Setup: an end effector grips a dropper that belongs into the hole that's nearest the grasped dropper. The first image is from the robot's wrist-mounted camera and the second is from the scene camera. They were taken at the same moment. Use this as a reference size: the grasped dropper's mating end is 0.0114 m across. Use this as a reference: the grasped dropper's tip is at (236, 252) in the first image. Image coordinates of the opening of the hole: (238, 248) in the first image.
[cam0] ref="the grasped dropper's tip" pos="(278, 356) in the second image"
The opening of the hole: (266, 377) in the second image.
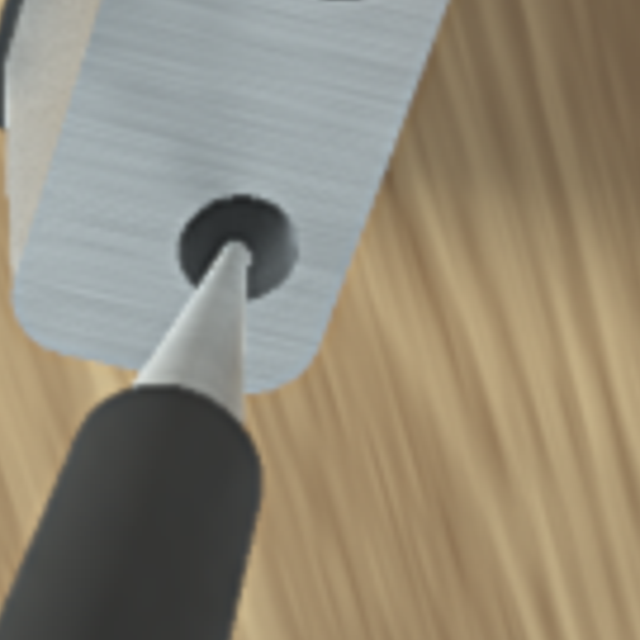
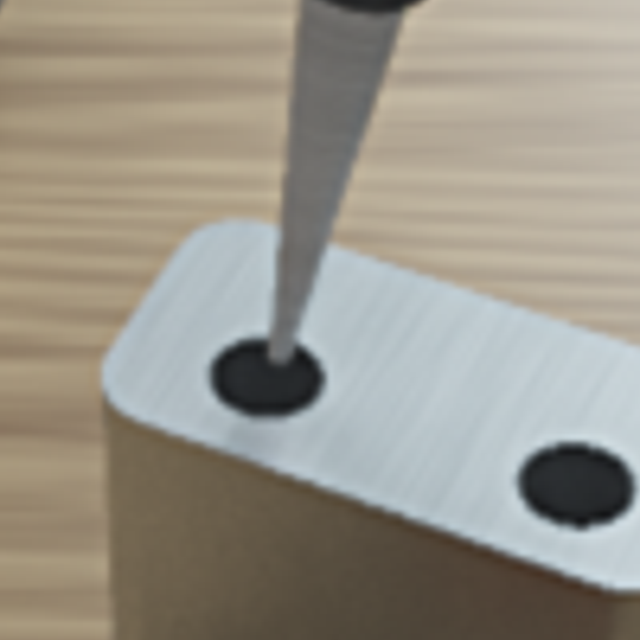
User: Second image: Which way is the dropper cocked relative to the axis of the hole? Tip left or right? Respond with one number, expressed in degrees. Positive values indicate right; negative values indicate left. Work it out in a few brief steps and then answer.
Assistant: Tip at (278, 356)
30 mm back along its center line: (329, 112)
If it were straight, that would be at (275, 146)
The difference has a component of 54.9 px right
At about 10.01 px/mm, that's 54.9 / 10.01 = 5.5 mm
Its back end leans asin(5.5 / 30) = 11° that way, so its tip points left
Final answer: -11

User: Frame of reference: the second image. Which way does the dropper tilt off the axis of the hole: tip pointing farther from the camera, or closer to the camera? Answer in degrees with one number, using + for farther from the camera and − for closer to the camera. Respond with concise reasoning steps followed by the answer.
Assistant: If it were straight, the dropper would be seen about 44° from end-on
It's seen about 57° from end-on
Its back end leans 57 - 44 = 13° farther from the camera, so its tip points closer to the camera
Final answer: -13
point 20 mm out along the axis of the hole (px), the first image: (265, 360)
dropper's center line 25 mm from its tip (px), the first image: (202, 357)
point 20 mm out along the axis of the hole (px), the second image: (264, 239)
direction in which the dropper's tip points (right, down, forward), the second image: [-0.09, 0.91, 0.41]
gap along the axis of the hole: 2.7 mm
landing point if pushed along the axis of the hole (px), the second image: (279, 375)
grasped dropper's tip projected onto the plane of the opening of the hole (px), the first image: (233, 238)
